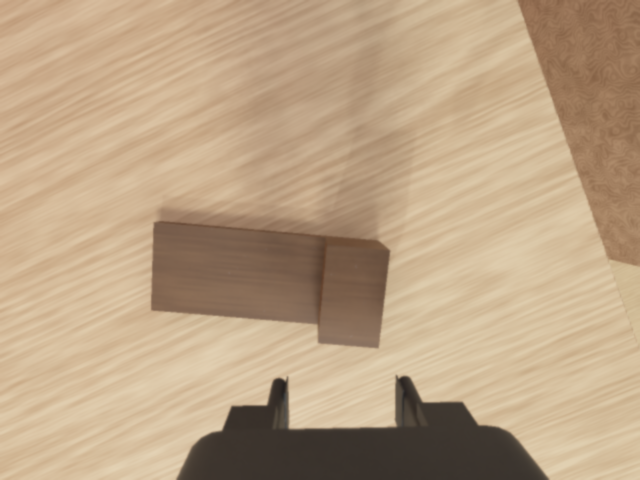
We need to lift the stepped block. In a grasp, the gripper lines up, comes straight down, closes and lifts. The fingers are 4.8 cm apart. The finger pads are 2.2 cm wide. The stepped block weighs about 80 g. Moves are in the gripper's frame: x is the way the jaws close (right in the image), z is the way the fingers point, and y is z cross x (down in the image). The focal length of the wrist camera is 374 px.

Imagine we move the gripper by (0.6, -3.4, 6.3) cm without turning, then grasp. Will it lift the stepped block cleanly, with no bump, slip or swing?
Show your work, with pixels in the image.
Open fingertips: (305, 289) and (384, 288)
Their height above the table: 1.7 cm
Way in: clear.
The fingers overlap it by 2.2 cm from their tips.
Width at the pads: 3.6 cm
Once gripped, the pads press on it about 5° from head-on.
Weight: about 80 g
Center of mass: (300, 281), 3.1 cm horizontally from the middle of where it's gripped
The pads can hold that.
Answer: Yes.
